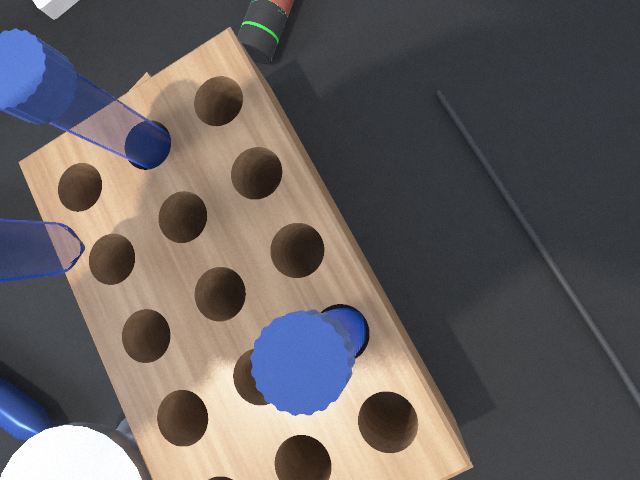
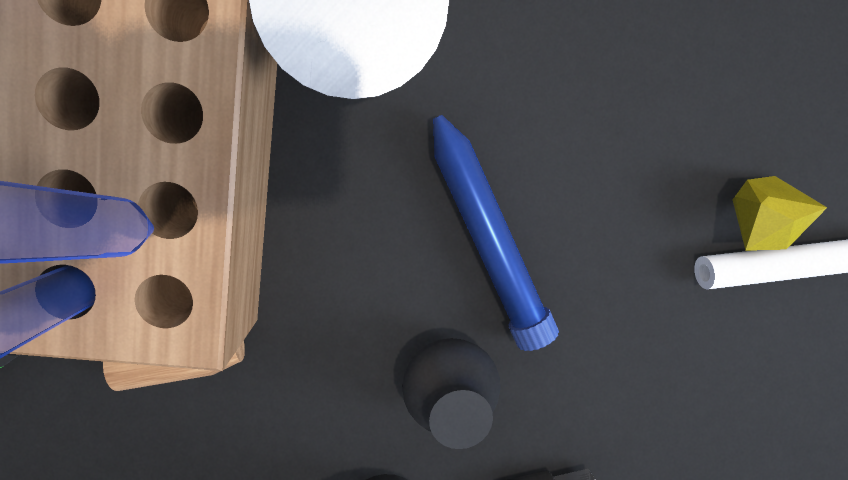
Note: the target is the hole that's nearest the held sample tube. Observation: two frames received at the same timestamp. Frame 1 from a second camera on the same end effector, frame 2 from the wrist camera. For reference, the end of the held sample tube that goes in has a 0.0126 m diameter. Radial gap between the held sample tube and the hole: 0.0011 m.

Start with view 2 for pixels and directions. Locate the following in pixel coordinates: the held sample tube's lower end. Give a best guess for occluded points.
(147, 228)
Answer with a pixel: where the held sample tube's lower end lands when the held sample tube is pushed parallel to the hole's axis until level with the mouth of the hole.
(167, 220)
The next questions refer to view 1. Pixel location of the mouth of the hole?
(111, 259)
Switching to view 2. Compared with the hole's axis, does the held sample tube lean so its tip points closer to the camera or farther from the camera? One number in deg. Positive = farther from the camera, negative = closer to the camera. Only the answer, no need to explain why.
-1
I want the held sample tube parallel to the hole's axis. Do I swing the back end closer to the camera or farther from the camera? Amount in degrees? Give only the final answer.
closer, 1 deg
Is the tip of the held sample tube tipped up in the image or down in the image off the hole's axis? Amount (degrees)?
down, 12 deg
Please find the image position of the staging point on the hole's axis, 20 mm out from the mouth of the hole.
(130, 222)
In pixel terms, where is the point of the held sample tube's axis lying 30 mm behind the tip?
(54, 224)
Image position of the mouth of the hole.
(168, 210)
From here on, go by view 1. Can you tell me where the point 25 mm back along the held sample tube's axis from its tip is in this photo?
(15, 249)
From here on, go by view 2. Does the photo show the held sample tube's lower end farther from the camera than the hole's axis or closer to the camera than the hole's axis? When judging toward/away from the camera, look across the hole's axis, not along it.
farther
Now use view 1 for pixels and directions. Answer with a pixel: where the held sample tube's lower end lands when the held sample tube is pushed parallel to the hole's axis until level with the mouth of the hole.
(108, 251)
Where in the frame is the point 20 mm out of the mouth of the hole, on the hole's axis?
(60, 254)
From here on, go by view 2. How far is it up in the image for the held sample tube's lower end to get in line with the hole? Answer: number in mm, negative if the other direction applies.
2.4
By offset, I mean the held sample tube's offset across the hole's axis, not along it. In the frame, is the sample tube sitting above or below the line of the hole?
Below
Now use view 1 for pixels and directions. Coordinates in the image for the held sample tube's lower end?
(79, 247)
